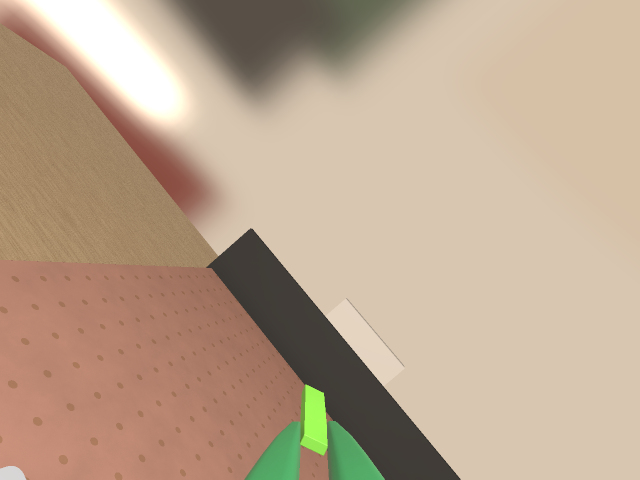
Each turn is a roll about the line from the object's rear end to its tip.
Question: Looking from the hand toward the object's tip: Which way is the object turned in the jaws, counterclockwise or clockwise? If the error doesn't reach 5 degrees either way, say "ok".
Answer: clockwise
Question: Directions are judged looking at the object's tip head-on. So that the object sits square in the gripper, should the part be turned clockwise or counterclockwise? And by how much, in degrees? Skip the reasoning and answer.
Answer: 26.5 degrees clockwise
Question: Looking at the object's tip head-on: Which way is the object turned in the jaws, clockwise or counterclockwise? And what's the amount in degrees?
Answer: 26.5 degrees counterclockwise
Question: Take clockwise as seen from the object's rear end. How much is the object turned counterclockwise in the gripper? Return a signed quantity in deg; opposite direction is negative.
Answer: -26.5
